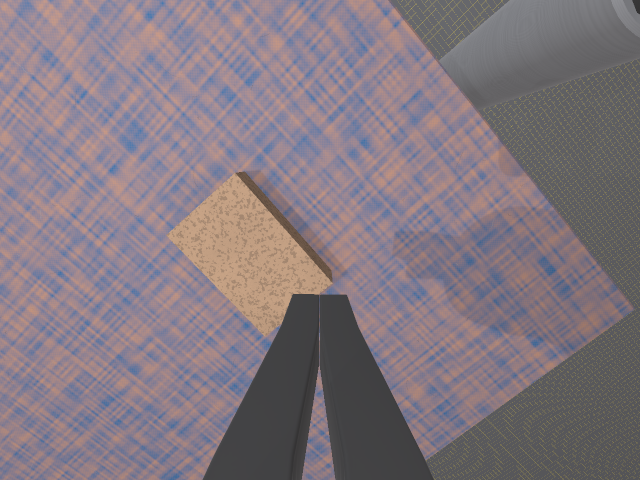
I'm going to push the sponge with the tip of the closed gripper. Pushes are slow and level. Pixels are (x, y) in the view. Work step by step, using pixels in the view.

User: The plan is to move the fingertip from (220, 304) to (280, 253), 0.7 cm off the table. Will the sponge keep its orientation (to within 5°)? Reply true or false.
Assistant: Center of mass: (254, 254)
Looking along the push, its line passes 1.2 cm right of the center of mass.
Pushing on the right turns it counterclockwise.
Answer: false
